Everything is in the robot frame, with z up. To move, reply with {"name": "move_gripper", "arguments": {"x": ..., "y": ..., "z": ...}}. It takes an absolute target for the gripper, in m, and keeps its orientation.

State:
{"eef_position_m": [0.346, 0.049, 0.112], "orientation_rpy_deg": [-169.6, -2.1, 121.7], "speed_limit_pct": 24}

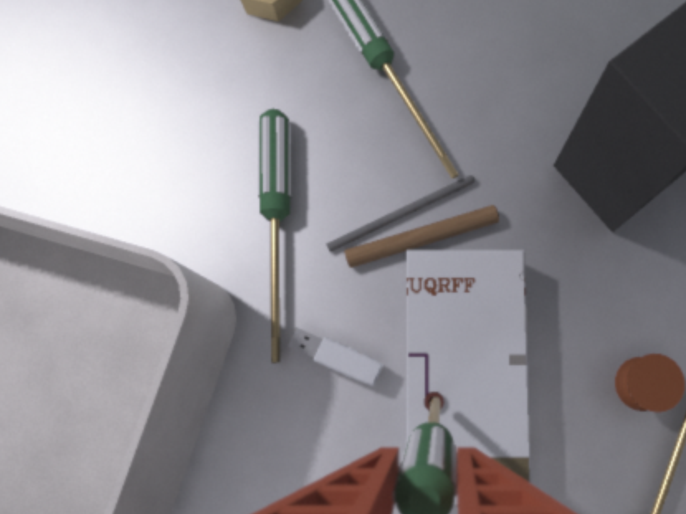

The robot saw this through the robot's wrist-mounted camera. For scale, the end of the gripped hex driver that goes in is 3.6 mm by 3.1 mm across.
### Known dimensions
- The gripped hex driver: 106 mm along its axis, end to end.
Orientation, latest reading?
[-169.6, -2.1, 121.7]
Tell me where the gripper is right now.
[0.346, 0.049, 0.112]
